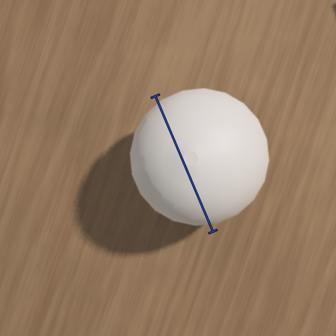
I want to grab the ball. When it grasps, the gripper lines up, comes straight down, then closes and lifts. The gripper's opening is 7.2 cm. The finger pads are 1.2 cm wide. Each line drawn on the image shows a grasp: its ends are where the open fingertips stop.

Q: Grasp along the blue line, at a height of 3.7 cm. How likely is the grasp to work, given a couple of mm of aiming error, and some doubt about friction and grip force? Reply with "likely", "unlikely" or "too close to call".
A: likely
